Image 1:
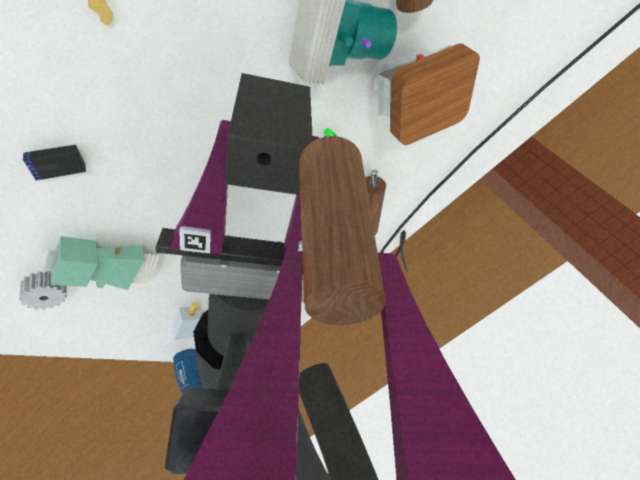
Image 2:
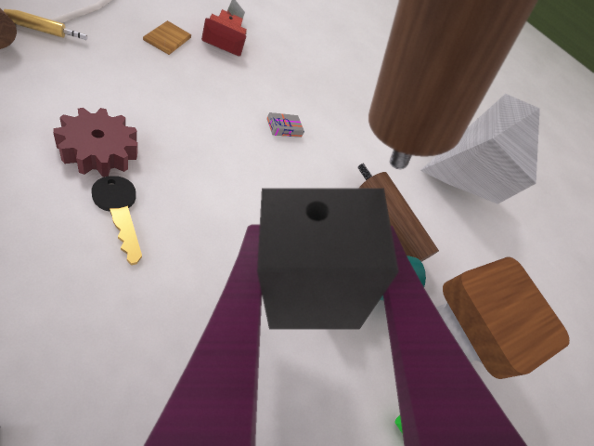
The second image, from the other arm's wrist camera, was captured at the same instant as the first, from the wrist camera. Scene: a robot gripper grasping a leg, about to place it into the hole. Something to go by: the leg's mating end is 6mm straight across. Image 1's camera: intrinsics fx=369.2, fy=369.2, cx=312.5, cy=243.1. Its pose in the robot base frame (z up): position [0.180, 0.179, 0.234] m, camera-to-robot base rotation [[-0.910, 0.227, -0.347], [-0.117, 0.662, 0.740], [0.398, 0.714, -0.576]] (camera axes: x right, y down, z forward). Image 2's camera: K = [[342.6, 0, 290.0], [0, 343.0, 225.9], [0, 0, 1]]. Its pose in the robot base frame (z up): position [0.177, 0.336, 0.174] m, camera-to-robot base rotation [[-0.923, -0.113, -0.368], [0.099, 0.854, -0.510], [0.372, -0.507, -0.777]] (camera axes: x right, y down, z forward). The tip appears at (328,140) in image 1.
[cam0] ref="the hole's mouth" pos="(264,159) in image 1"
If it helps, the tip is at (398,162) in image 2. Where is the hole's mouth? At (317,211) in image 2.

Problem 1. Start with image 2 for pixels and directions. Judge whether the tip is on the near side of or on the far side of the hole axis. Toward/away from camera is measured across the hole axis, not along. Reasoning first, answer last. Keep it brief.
Image 2: tip at (398,162), hole at (317,211)
Image 1: tip at (328,140), hole at (264,159)
Let g be the gap along the axis, d the offset away from image 2's camera, and s the offset to the right in image 2
s ≈ 19.6 mm
In image 2 it looks 18.1 mm out along the axis: 0.55 g + 0.82 d - 0.14 s = 18.1
In image 1 it looks -11.5 mm out along the axis: 0.59 g - 0.76 d + 0.28 s = -11.5
Solving: g = 2.1 mm, d = 24.0 mm
So: Far side
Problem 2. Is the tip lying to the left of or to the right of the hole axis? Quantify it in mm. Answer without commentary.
Right, 19.6 mm
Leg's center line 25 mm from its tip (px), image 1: (331,176)
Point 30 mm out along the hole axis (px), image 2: (326,136)
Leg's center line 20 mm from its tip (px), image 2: (418,112)
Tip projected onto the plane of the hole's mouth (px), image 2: (396,167)
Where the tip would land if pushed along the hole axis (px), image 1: (328,137)
